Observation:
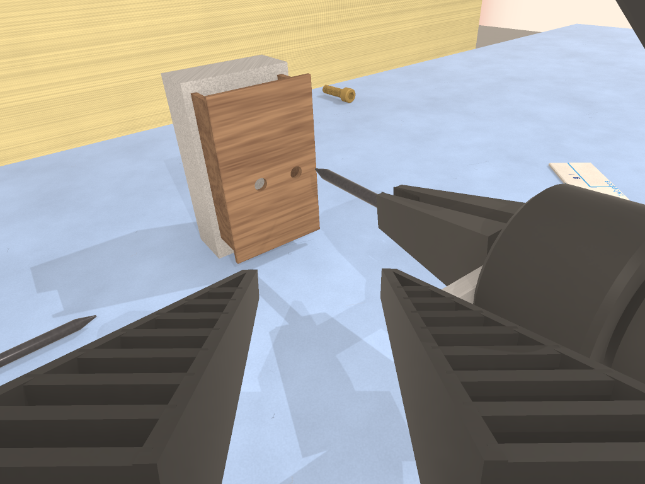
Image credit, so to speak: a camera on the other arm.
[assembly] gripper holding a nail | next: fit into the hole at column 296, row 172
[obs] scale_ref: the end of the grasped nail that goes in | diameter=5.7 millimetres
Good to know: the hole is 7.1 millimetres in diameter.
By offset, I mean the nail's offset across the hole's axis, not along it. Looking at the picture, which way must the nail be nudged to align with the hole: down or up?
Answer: Down
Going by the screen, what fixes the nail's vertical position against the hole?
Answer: Bring it lower
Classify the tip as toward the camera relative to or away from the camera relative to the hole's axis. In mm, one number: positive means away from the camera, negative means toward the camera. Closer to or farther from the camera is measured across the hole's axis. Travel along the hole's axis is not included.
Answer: 3.6
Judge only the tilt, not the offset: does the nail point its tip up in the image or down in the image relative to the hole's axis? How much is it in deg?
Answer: 1° down
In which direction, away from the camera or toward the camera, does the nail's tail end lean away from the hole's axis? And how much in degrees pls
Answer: 2° away
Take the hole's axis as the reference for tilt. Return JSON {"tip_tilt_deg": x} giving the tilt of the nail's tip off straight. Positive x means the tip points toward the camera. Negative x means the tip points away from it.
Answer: {"tip_tilt_deg": 2}
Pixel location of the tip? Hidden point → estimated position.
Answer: (315, 169)
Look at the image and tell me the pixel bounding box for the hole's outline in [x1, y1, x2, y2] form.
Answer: [290, 166, 301, 178]
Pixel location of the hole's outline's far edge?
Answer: (300, 175)
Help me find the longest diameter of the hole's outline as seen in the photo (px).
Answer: 13
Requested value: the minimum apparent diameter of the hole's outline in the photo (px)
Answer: 10
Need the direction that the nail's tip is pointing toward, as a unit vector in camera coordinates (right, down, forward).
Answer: [-0.61, -0.42, 0.67]
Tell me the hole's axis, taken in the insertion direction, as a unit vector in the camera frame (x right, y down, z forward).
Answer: [-0.58, -0.43, 0.69]
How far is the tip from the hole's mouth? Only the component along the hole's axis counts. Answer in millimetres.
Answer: 7.9 mm
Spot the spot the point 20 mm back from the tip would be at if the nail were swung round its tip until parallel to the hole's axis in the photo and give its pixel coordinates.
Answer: (338, 182)
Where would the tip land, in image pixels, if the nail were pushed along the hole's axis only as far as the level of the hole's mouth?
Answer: (307, 164)
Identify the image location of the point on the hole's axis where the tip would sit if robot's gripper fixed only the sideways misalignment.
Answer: (304, 177)
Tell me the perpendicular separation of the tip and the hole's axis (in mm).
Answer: 7.6
